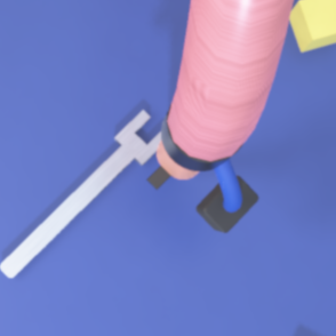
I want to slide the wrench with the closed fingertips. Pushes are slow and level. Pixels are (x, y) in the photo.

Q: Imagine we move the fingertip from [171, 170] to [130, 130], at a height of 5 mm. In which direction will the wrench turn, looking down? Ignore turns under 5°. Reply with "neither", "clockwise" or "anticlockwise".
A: anticlockwise
